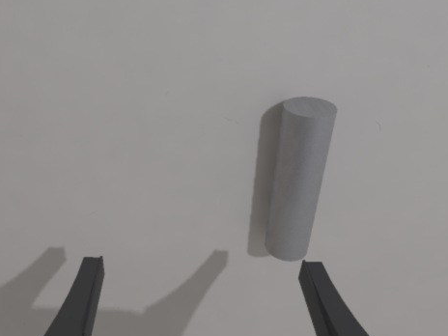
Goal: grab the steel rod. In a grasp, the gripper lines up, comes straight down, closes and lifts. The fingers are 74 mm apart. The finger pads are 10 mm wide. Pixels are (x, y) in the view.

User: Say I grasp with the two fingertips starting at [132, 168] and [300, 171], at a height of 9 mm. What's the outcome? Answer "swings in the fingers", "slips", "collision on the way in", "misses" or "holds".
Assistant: collision on the way in
